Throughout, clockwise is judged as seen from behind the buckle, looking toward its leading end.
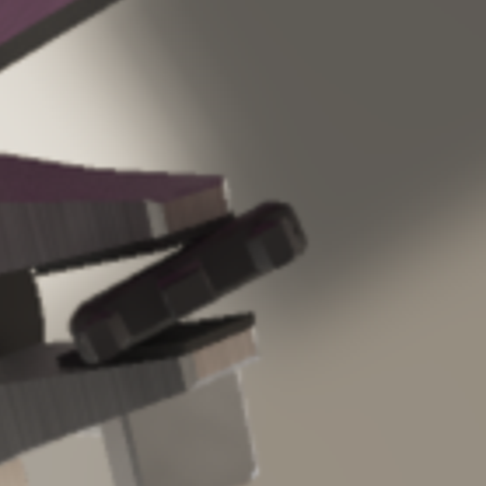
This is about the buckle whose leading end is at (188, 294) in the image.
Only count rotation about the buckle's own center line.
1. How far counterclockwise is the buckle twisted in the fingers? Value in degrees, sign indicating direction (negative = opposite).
-14
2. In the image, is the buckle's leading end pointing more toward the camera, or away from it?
Toward
